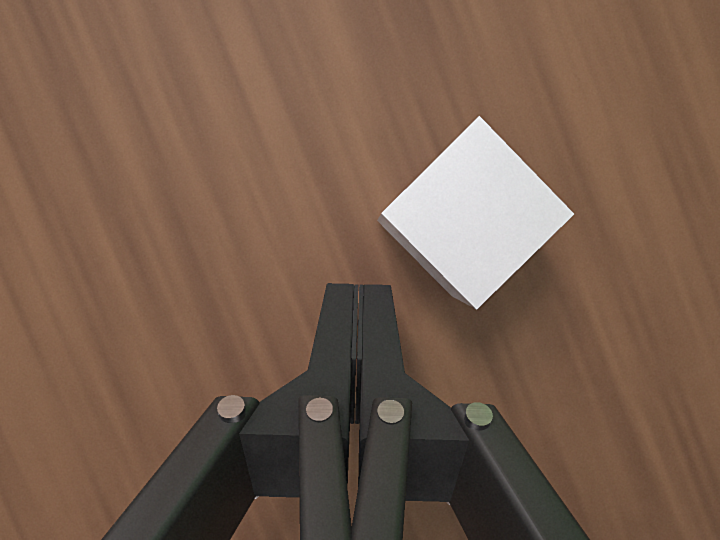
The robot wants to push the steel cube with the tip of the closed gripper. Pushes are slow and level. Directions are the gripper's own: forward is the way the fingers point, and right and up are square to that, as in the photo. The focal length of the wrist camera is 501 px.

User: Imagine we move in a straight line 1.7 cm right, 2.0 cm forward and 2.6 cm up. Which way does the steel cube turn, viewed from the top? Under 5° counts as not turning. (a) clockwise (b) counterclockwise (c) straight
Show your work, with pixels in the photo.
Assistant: The push goes from [357, 319] to [433, 185].
In the photo, it goes mostly up.
The center of mass is at [463, 217]. Projected to the push's height, it's at [459, 218].
The push's line passes left of the center of mass.
Pushing up, left of the center of mass, turns it clockwise.
Answer: a

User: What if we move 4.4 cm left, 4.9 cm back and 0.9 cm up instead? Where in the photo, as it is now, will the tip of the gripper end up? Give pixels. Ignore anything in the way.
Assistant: [74, 499]

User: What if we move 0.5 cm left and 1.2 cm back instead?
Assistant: [335, 358]
